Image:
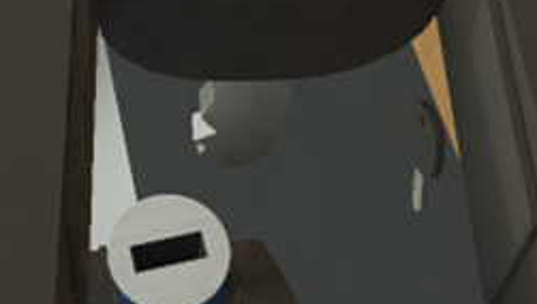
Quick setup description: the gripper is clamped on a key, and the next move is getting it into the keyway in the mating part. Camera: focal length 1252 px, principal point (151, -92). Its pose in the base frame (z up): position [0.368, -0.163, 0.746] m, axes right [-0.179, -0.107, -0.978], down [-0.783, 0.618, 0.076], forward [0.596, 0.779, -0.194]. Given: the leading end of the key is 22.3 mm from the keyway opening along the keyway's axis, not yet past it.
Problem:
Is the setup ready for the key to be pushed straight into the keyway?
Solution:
Not yet. Swing the key's rear end 3° to the left, pivoting on its leading end. Roll it 10° anticlockwise, as seen from its rear end. Move the key 5.3 mm to the left and 1.7 mm toward the viewer. Then push it straight in.
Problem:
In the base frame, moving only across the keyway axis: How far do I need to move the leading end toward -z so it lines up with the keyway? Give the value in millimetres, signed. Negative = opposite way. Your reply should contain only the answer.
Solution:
-5.6
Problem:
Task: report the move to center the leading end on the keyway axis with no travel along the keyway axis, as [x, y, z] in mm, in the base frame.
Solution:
[-0.1, 0.6, 5.6]
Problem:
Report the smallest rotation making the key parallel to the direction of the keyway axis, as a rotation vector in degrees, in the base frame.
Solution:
[-3, 0, 1]
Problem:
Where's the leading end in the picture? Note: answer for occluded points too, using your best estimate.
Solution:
(226, 154)
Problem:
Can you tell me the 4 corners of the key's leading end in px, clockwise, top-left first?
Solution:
(213, 142), (237, 142), (239, 167), (216, 167)
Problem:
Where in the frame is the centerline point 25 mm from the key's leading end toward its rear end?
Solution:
(259, 23)
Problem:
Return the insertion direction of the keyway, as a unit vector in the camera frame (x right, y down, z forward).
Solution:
[-0.01, 0.61, 0.80]
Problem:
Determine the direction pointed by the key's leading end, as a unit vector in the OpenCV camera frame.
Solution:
[-0.06, 0.60, 0.80]
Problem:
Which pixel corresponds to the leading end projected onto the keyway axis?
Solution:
(172, 165)
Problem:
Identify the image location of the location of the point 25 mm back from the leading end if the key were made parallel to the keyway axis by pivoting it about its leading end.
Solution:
(242, 21)
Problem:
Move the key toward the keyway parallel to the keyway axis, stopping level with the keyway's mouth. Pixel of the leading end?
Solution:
(216, 242)
